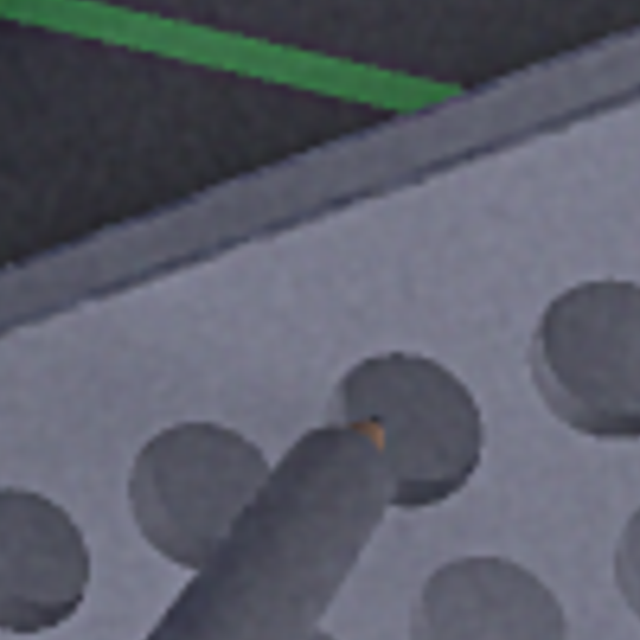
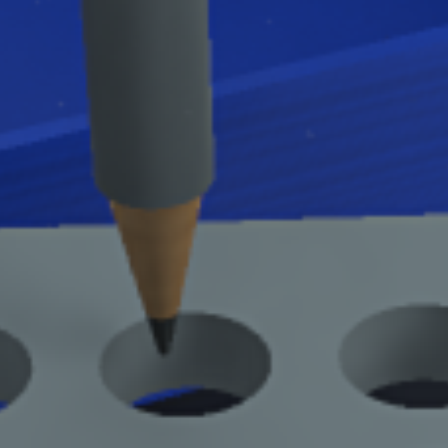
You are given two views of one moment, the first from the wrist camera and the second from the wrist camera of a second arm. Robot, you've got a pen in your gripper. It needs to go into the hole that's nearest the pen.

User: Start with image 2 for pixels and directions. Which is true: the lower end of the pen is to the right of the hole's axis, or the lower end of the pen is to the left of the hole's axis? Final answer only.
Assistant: left

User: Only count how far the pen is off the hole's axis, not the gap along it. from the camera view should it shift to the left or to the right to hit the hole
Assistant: to the right

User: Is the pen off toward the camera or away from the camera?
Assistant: away from the camera
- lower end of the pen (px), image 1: x=377, y=421
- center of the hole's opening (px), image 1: x=402, y=430
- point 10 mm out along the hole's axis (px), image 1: x=378, y=468
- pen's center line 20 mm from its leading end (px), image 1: x=325, y=498
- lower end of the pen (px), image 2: x=164, y=351
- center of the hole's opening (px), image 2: x=185, y=363
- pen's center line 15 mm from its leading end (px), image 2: x=154, y=184
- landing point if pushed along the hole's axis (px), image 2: x=164, y=353
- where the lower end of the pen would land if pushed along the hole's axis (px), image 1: x=377, y=420
